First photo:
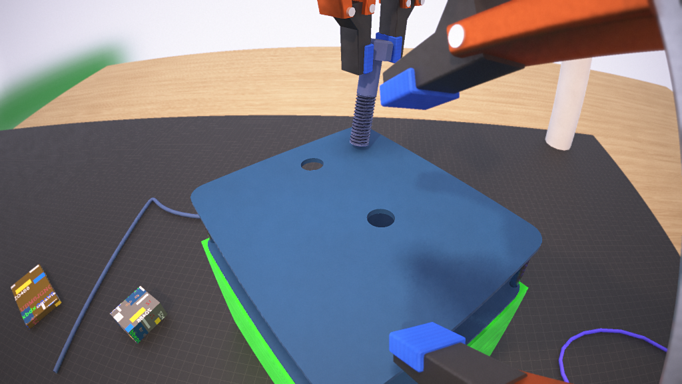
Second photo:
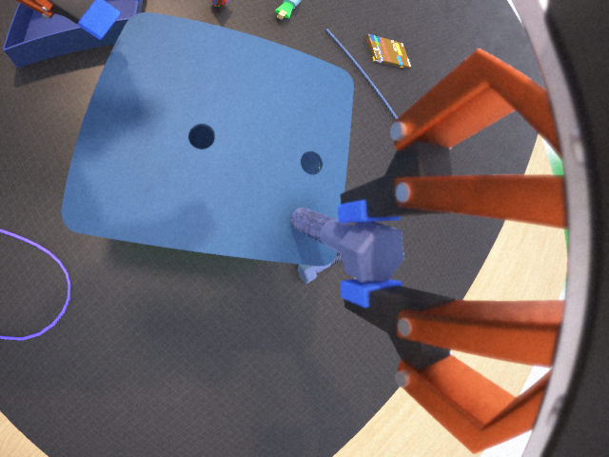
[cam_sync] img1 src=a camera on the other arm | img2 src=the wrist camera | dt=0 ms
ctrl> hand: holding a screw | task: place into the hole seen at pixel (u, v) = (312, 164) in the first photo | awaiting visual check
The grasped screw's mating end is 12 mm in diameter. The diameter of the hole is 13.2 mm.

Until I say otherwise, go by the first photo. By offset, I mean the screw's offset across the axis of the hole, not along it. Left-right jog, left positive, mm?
28 mm
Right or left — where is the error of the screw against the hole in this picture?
Right
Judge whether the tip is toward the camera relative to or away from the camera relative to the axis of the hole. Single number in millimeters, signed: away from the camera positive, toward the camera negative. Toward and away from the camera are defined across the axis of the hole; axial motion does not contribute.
15
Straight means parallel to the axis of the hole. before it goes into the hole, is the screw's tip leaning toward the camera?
yes
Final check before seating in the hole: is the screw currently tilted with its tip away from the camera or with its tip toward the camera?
It is tilted with its tip 10° toward the camera.
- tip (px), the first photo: (359, 143)
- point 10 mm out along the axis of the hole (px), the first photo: (310, 149)
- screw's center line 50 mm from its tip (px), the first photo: (371, 60)
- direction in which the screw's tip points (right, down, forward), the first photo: [-0.13, 0.88, 0.45]
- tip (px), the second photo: (301, 219)
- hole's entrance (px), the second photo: (311, 162)
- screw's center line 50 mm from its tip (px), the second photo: (361, 246)
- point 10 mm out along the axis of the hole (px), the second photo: (320, 158)
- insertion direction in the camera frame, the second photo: [-0.43, 0.02, 0.90]
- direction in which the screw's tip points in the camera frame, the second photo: [-0.43, -0.22, 0.88]
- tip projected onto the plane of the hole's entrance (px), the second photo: (298, 219)
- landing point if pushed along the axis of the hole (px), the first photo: (359, 148)
